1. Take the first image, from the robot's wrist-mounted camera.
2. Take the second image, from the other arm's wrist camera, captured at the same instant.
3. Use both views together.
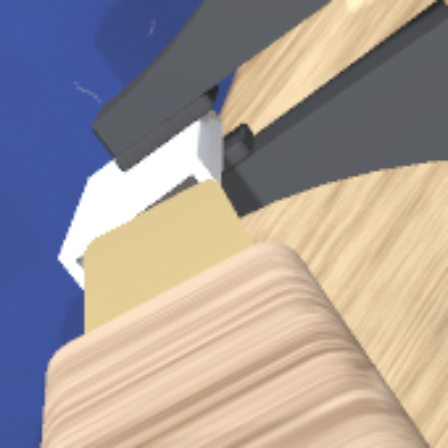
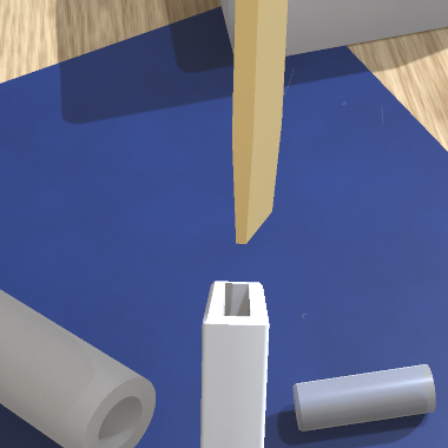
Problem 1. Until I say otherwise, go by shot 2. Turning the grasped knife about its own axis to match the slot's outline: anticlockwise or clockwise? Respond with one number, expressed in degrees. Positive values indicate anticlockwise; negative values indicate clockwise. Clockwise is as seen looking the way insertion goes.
+10

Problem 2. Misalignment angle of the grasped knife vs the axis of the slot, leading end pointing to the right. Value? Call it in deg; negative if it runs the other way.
0

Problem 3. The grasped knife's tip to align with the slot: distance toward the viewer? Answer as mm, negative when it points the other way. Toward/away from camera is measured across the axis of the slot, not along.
-3.3

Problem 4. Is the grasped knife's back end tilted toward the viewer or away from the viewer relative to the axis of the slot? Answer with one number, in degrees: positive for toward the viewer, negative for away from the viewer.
+6

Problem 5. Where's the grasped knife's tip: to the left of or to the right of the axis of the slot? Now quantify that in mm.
1.5 mm right
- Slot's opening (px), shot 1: [139, 224]
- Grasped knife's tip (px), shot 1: [151, 211]
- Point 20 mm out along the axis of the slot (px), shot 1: [130, 266]
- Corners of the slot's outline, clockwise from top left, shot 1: [74, 260], [192, 173], [205, 189], [87, 276]
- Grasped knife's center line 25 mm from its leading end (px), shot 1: [161, 249]
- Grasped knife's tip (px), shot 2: [255, 225]
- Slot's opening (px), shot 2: [236, 297]
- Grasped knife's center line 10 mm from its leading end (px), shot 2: [260, 102]
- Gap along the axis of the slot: 6.9 mm
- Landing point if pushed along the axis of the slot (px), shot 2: [253, 304]
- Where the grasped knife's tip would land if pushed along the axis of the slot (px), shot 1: [153, 199]

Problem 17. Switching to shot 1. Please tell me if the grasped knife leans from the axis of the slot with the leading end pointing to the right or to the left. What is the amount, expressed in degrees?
5 degrees left

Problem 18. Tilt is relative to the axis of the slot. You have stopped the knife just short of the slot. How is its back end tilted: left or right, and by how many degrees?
Right, 5°

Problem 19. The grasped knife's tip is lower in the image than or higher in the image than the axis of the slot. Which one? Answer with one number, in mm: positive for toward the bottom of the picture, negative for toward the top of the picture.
-3.1
